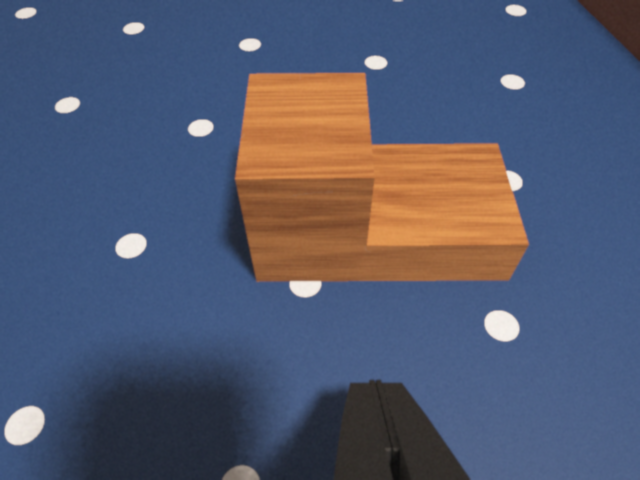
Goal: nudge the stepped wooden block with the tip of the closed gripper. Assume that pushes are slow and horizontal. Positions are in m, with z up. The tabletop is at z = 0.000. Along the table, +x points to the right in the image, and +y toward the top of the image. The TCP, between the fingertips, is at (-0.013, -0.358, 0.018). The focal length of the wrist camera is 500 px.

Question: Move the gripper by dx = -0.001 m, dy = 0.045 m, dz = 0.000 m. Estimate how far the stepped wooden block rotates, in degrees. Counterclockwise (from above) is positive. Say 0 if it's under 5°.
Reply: 0

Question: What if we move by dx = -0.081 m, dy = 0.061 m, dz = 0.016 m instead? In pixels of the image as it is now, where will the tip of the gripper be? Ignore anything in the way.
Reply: (35, 146)

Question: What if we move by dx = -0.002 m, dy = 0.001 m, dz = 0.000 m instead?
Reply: (364, 407)

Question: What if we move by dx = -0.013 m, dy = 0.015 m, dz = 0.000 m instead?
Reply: (311, 341)

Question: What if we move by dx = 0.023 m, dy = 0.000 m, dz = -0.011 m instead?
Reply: (477, 428)
